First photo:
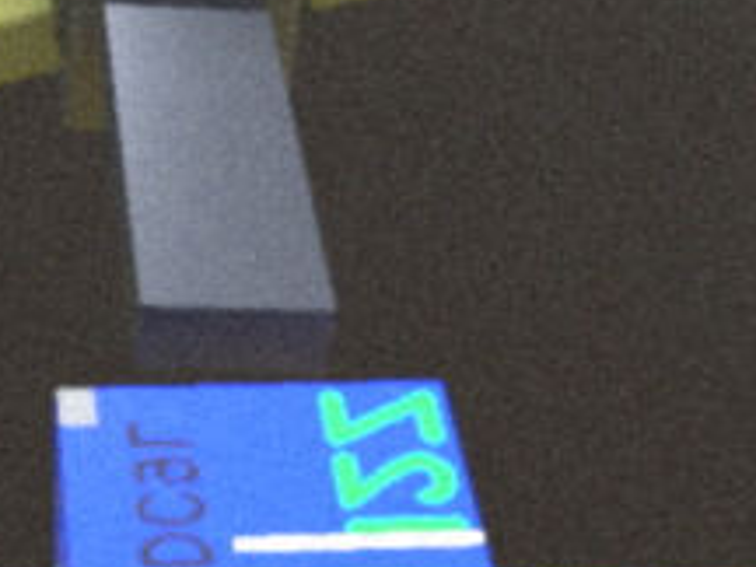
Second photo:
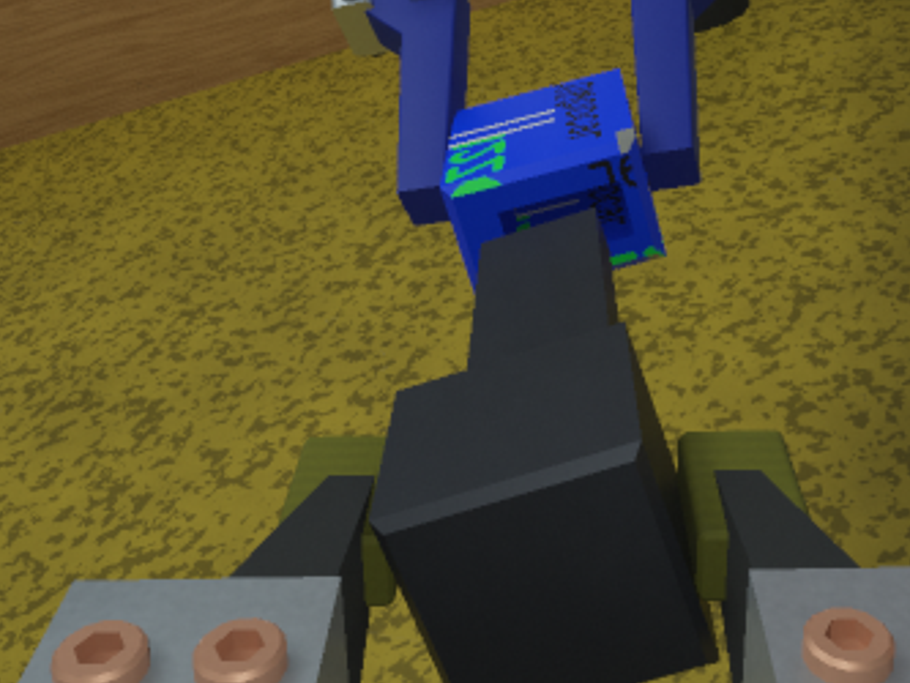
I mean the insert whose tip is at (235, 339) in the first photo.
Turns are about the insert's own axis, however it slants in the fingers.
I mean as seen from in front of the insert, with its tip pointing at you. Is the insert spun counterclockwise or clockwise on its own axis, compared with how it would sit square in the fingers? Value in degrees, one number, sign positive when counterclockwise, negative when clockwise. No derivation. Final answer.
-18
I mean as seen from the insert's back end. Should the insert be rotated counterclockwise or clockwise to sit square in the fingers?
clockwise
